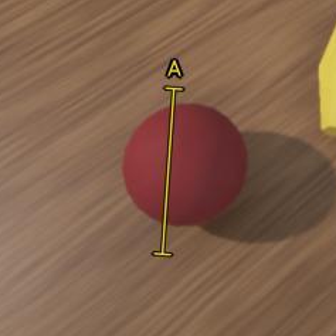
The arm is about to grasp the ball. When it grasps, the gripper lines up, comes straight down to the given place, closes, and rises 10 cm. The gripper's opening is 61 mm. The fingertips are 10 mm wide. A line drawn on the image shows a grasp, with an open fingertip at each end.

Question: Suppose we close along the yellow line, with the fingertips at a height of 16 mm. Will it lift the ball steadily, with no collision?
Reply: Yes
